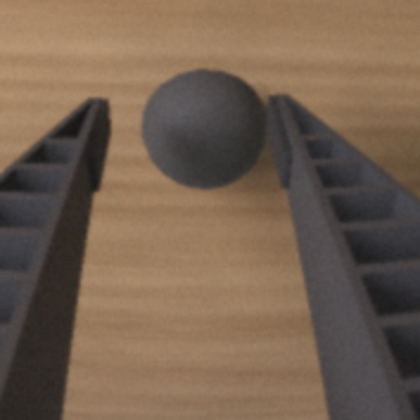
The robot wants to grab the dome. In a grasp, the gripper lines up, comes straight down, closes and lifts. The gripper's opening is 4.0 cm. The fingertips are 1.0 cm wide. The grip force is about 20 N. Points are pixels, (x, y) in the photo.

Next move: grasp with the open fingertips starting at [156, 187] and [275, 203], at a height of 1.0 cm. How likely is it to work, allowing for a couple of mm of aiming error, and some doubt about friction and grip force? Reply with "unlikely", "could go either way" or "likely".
unlikely
